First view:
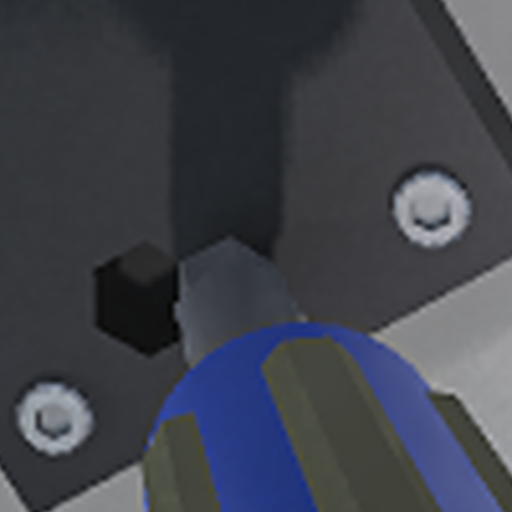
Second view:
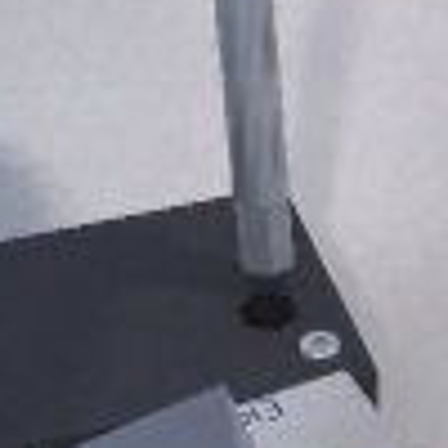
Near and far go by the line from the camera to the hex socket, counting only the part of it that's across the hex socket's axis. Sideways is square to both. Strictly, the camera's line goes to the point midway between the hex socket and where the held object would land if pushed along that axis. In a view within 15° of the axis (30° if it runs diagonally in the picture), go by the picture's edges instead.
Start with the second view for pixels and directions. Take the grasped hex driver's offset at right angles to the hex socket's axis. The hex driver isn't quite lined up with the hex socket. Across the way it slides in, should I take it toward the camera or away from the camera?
toward

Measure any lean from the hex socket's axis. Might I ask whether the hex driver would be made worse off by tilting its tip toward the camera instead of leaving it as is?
Yes

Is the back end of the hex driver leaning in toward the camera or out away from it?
away

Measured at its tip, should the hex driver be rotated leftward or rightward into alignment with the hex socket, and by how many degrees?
Leftward, 2°

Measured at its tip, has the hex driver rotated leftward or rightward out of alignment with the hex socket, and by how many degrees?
Rightward, 2°

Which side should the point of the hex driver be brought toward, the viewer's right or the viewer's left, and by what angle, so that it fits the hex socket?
The viewer's left, 2°

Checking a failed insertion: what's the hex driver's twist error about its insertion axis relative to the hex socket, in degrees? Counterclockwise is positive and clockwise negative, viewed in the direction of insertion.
-5°

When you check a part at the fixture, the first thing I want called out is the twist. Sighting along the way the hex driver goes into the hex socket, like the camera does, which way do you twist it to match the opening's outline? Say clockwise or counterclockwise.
counterclockwise

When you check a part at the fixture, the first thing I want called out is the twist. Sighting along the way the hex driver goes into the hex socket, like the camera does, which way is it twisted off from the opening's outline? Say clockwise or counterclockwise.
clockwise
